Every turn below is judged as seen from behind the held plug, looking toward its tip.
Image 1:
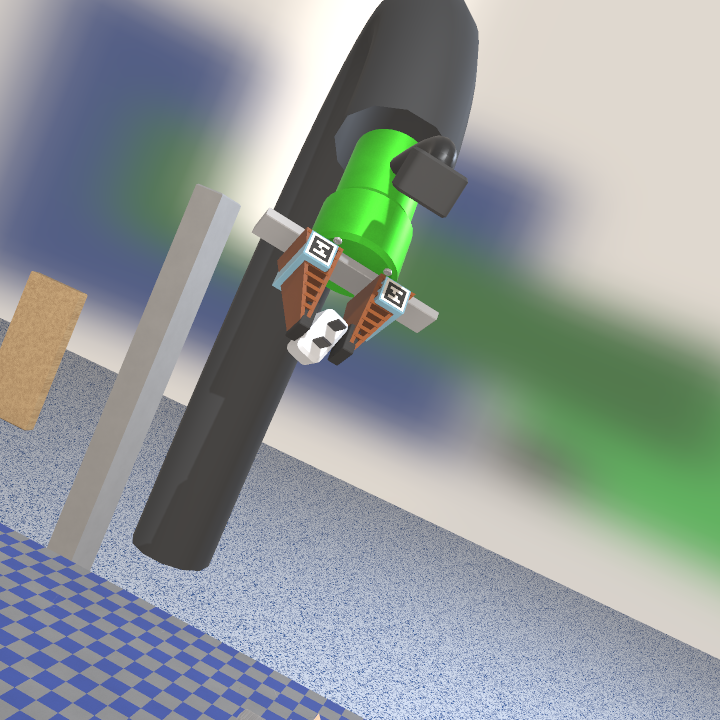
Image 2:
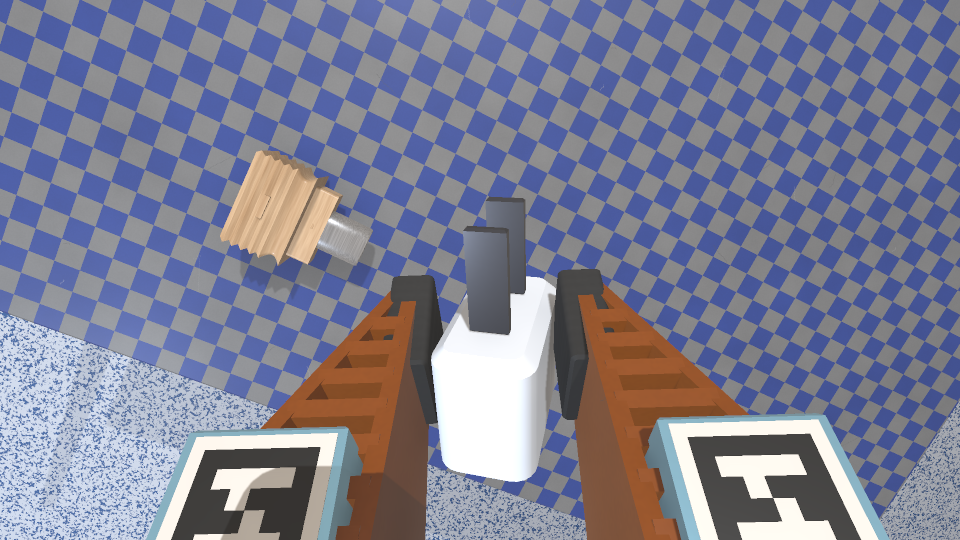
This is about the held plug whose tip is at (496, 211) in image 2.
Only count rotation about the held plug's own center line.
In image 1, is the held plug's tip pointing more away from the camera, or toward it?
toward

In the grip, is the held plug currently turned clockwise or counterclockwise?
counterclockwise
